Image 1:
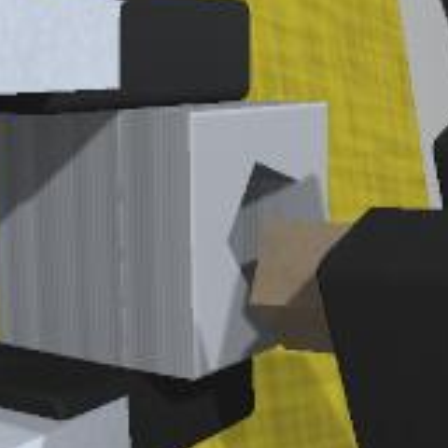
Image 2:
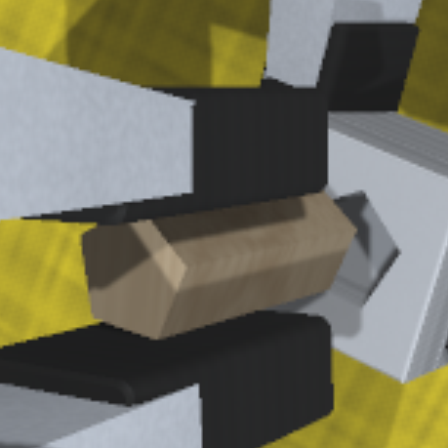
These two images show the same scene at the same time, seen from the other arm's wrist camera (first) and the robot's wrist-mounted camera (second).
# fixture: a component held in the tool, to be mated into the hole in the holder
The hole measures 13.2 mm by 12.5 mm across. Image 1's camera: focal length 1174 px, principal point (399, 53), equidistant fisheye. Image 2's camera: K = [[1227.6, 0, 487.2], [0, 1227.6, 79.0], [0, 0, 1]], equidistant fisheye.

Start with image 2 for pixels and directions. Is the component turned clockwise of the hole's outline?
No.

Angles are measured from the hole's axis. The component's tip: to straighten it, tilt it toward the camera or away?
Toward, by 2°.

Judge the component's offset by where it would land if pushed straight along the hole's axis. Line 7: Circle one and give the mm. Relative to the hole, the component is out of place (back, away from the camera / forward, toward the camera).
Back, away from the camera, 3.7 mm

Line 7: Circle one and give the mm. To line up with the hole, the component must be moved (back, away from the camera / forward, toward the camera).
Forward, toward the camera, 3.7 mm

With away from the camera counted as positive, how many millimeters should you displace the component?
-3.7 mm

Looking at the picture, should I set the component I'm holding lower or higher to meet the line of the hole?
lower

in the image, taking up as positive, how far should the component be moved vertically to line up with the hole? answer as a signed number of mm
-2.2 mm

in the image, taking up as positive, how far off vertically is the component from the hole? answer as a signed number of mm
+2.2 mm
